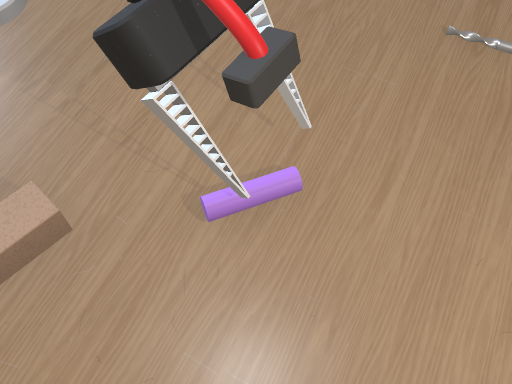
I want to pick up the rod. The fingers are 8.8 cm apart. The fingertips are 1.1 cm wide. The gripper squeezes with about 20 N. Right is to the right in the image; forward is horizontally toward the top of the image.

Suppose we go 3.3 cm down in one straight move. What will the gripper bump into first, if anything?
The rod
